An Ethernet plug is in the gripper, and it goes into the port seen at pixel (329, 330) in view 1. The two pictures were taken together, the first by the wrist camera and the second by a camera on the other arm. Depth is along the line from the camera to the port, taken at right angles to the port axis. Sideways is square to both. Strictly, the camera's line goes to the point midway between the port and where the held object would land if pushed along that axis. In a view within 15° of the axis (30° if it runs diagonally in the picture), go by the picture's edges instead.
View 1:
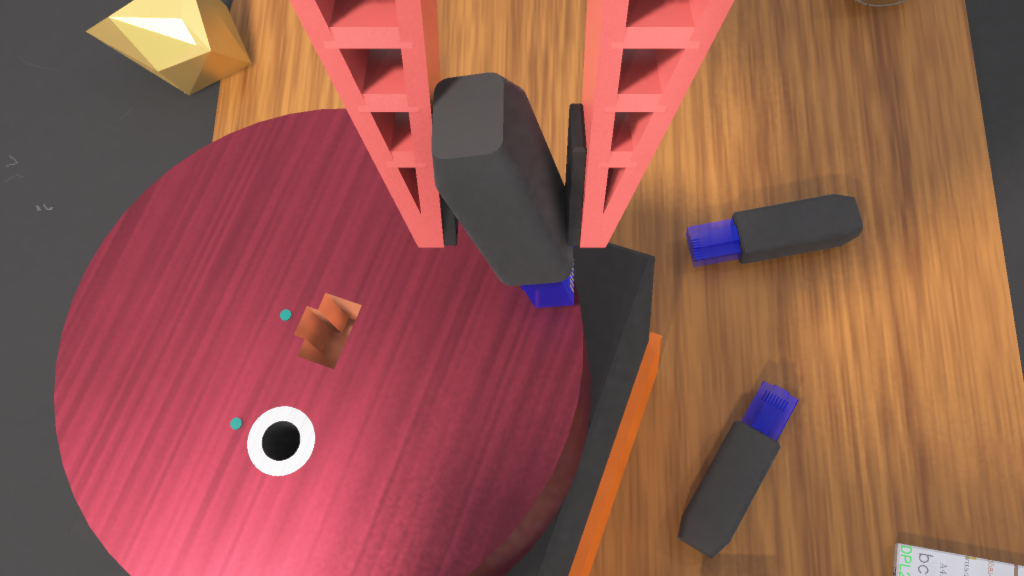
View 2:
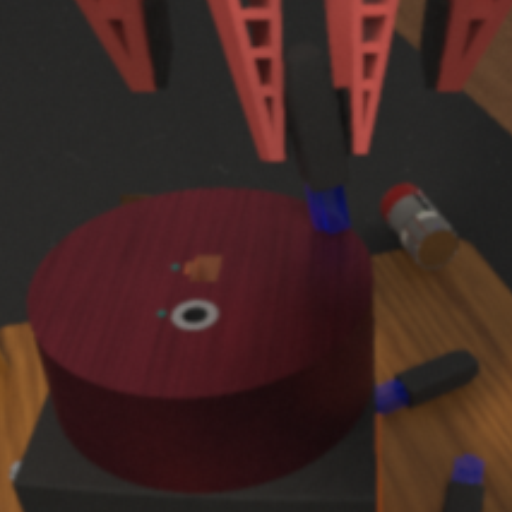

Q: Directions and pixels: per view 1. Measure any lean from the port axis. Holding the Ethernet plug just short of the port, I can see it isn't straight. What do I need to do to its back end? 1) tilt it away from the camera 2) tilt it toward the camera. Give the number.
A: 2
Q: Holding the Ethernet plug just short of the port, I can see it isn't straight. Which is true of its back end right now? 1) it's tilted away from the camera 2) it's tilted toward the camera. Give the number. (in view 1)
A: 1
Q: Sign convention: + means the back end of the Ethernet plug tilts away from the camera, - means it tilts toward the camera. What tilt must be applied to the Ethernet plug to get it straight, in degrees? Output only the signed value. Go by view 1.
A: -6
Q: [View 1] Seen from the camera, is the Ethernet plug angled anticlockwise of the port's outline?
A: Yes
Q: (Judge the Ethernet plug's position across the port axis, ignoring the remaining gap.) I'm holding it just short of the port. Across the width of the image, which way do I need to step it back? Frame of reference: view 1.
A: To the left.
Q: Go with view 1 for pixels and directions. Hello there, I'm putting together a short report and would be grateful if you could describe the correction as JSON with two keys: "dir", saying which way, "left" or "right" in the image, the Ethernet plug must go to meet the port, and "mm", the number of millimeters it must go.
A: {"dir": "left", "mm": 38}
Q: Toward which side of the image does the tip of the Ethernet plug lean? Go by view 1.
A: Right
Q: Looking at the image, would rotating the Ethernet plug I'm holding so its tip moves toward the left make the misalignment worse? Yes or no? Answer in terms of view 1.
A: No
